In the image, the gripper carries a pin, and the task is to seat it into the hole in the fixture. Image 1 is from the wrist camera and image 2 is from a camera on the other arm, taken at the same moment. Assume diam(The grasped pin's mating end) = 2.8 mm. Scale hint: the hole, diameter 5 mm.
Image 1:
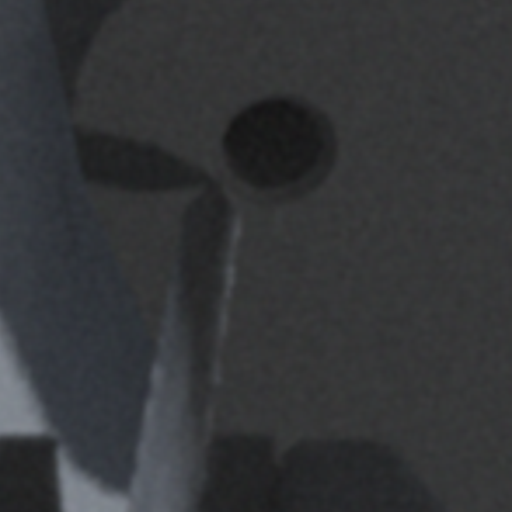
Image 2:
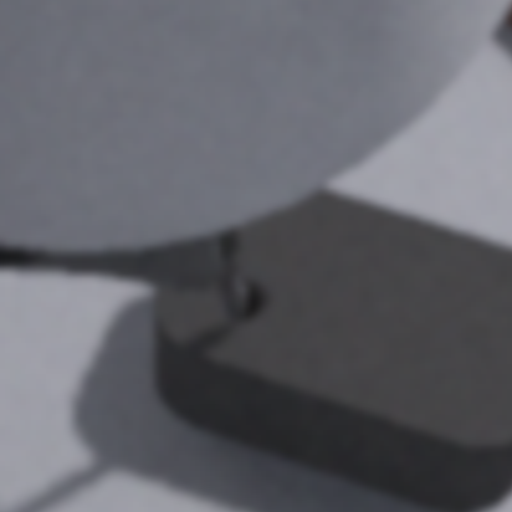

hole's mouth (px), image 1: (274, 150)
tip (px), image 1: (216, 184)
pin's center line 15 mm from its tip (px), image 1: (191, 335)
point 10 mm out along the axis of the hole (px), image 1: (309, 247)
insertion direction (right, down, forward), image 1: [-0.21, -0.57, 0.79]
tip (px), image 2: (238, 321)
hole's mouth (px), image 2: (243, 299)
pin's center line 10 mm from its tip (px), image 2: (230, 289)
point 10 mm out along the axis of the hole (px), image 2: (247, 254)
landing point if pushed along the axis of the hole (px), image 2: (238, 322)
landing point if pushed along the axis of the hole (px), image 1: (216, 182)
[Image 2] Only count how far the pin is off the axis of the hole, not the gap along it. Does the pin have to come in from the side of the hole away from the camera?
No
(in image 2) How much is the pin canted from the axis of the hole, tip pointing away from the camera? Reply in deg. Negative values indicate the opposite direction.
+10
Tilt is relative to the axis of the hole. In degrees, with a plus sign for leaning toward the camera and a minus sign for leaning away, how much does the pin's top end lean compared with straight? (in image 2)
+10°
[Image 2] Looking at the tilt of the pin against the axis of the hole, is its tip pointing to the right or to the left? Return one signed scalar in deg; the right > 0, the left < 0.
+7
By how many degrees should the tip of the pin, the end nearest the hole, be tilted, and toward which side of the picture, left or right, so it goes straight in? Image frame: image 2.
7° to the left
